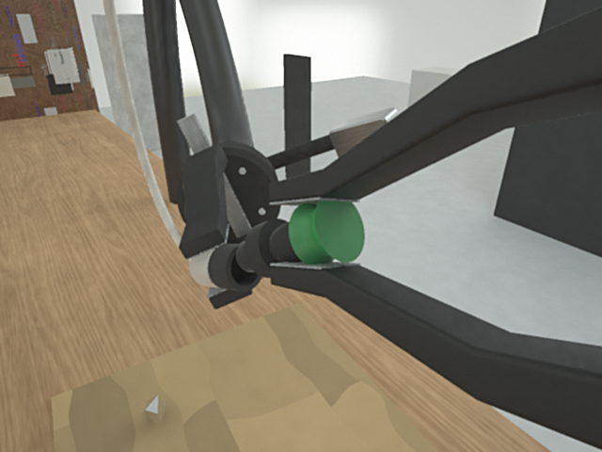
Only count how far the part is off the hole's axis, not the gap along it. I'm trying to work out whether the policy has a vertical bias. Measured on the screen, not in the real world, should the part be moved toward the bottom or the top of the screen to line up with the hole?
Bottom

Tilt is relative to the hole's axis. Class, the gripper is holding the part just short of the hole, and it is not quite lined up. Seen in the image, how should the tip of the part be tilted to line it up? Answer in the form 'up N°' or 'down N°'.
up 12°

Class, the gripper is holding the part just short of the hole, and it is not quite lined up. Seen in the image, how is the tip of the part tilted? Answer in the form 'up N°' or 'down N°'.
down 12°

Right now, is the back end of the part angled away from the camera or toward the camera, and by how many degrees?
Toward the camera, 4 degrees
